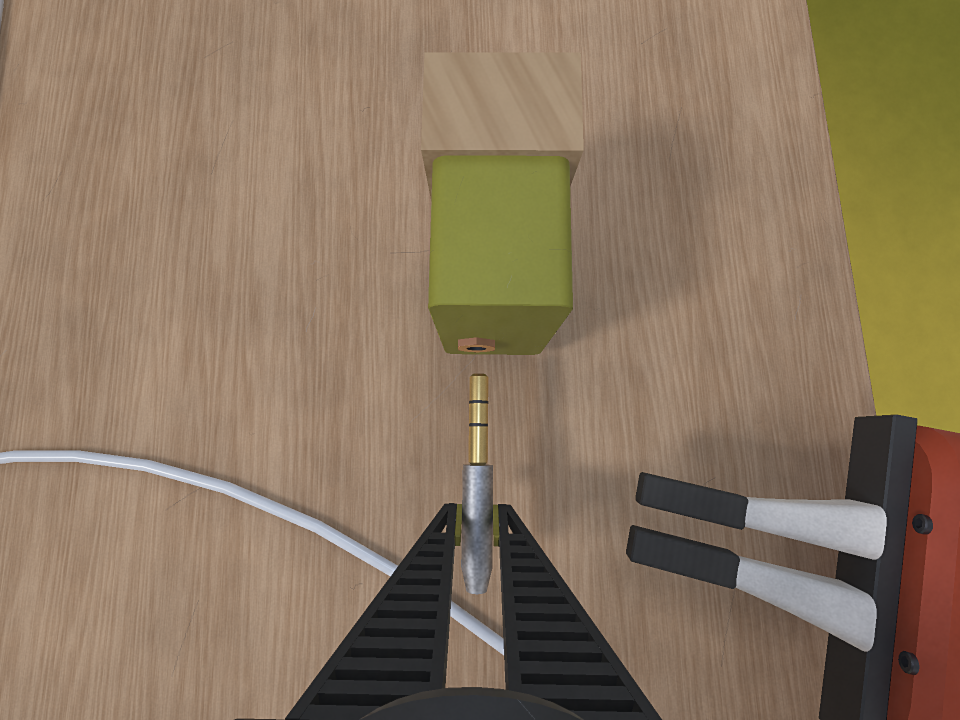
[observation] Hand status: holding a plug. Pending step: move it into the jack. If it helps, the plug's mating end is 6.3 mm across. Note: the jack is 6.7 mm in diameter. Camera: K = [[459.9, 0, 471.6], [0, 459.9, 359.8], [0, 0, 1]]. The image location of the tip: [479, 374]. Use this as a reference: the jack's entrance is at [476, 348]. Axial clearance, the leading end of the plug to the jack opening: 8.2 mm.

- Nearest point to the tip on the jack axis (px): [476, 372]
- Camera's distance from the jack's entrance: 15.4 cm
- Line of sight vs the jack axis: 79°
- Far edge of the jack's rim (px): [476, 350]
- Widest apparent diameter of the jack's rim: 20 px
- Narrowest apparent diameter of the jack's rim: 4 px
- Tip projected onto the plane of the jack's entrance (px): [479, 350]
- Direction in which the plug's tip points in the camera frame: [0.01, -0.99, 0.17]
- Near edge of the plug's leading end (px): [479, 373]
